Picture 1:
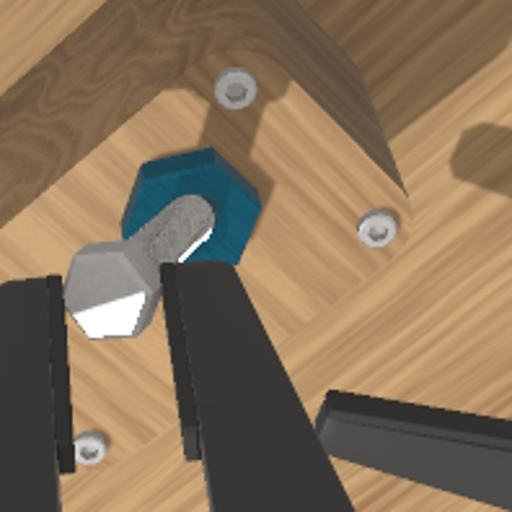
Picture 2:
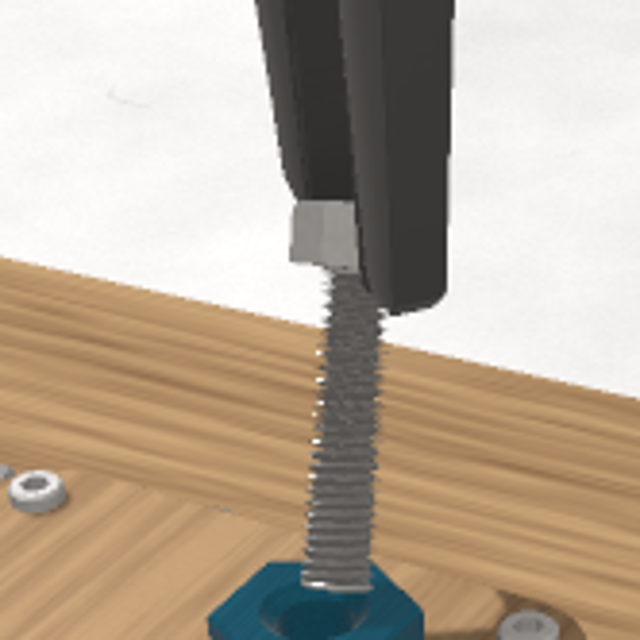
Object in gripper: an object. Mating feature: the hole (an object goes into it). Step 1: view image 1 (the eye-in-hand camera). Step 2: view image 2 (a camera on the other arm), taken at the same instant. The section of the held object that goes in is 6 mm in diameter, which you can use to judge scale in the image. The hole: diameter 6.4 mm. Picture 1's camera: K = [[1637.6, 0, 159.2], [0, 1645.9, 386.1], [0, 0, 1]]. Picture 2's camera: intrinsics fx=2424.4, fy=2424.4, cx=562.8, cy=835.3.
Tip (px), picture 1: x=191, y=218
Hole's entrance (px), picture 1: x=192, y=225
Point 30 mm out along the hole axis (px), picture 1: x=220, y=379
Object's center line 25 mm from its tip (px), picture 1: x=119, y=283
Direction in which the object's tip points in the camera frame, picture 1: [0.33, -0.37, 0.87]
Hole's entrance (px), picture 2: x=314, y=608
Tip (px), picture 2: x=335, y=587
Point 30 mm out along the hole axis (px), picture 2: x=278, y=265
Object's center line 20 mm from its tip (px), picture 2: x=353, y=333
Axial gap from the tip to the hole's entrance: 1 mm
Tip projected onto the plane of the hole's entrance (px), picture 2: x=337, y=602
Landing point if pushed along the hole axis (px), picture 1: x=190, y=211
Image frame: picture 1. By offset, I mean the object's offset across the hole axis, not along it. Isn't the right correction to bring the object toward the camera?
No
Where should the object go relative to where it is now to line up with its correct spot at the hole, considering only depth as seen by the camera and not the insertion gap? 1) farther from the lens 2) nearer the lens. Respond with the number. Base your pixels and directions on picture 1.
1
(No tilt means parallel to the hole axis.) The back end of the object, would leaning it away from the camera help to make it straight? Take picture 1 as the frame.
Yes
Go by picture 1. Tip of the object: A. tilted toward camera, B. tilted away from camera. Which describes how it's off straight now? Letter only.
B
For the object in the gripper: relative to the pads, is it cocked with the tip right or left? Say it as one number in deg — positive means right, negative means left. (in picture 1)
22
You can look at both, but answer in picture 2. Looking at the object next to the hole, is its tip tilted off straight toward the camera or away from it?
Its tip is tilted off toward the camera.
